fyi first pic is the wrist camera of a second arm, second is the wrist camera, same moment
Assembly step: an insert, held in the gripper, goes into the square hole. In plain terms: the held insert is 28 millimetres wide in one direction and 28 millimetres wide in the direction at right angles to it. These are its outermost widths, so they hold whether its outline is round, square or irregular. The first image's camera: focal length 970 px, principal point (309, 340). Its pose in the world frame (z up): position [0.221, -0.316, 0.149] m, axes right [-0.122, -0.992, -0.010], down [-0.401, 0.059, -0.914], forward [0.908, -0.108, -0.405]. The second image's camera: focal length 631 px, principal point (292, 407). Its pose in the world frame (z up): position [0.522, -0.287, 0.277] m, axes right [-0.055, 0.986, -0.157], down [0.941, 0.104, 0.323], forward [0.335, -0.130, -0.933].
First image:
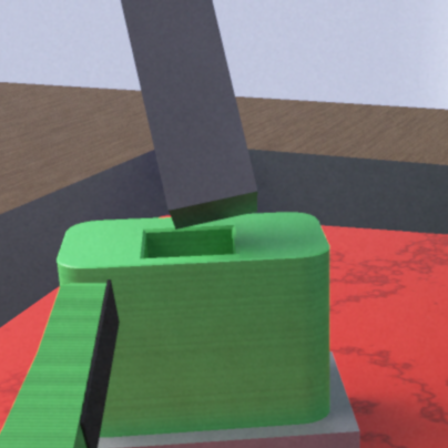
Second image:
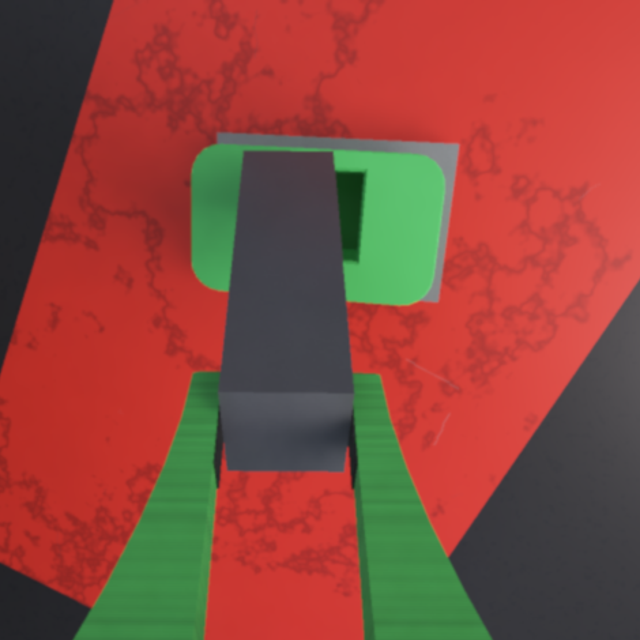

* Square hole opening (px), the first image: (189, 241)
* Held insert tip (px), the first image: (214, 211)
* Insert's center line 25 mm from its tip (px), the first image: (197, 137)
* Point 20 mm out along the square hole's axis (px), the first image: (185, 182)
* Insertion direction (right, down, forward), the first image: [0.01, 0.91, 0.41]
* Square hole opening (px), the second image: (317, 215)
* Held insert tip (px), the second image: (288, 191)
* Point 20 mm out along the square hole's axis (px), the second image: (309, 217)
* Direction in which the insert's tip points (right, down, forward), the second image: [0.00, -0.76, 0.66]
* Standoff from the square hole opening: 12 mm
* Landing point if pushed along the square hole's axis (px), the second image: (293, 191)
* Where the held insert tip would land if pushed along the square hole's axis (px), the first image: (216, 246)
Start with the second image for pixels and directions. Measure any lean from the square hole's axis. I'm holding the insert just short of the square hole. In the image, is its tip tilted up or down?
Up
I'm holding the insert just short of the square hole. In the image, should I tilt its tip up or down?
Down
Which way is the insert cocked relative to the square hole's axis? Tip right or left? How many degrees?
8 deg left
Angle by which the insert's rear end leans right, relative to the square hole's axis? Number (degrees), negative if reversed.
+8
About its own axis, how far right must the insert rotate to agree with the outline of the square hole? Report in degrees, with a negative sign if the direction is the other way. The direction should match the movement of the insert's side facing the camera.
0
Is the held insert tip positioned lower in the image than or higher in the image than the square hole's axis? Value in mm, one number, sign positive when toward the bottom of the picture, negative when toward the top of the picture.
-8
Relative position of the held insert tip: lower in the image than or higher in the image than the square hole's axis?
Higher
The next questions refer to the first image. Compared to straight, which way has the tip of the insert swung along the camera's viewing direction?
Toward the camera
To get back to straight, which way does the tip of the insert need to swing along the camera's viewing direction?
Away from the camera
